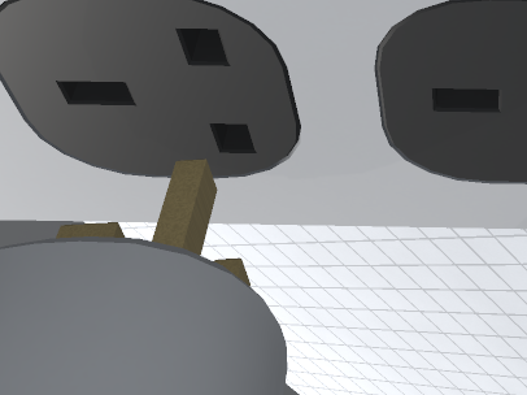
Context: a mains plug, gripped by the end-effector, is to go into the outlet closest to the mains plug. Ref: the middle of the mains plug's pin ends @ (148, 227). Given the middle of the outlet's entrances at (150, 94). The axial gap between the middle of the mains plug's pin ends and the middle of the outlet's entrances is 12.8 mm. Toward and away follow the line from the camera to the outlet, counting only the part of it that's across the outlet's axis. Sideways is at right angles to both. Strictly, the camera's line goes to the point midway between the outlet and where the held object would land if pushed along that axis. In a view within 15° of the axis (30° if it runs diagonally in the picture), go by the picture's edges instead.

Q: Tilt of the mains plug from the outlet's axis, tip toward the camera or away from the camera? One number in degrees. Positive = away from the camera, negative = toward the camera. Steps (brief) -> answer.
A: Tip at (148, 227)
20 mm back along its center line: (106, 363)
If it were straight, that would be at (106, 374)
The difference has a component of 8.9 px toward the camera
At about 2.91 px/mm, that's 8.9 / 2.91 = 3.1 mm
Its back end leans asin(3.1 / 20) = 9° that way, so its tip points away from the camera
So: 9

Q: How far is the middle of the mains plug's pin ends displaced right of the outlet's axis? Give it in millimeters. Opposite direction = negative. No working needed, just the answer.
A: 4.8

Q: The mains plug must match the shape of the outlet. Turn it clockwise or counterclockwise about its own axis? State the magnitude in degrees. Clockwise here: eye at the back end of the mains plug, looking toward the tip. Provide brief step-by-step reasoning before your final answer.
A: Across its tip, its midline runs from (66, 231) to (230, 222)
Matched to the outlet, that would run from (64, 228) to (231, 225)
So it's rolled about 4° counterclockwise
So: Clockwise, 4°

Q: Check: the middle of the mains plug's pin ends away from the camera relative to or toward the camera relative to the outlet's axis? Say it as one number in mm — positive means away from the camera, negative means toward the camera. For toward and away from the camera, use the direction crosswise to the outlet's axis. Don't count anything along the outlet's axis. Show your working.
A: Tip at (148, 227), outlet at (150, 94)
Gap along the axis ≈ 12.8 mm
Pushed straight in, it lands at (171, 147)
Its miss has a component of 47.0 px away from the camera
Scale that way ≈ 3.7 px/mm
Offset = 47.0 / 3.7 = 12.7 mm
So: 12.7
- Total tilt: 9°
